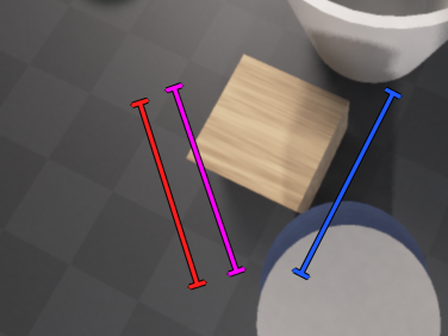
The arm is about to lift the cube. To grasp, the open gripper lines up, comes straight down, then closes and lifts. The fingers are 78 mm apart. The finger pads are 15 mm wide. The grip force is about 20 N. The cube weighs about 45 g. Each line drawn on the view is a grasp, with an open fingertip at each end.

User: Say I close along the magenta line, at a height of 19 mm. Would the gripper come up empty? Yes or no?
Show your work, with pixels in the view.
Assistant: Open fingertips: (174, 87) and (236, 271)
Way in: clear.
The fingers overlap it by 24 mm from their tips.
They meet a corner or a slope.
That's too steep for friction to hold.
Answer: Yes
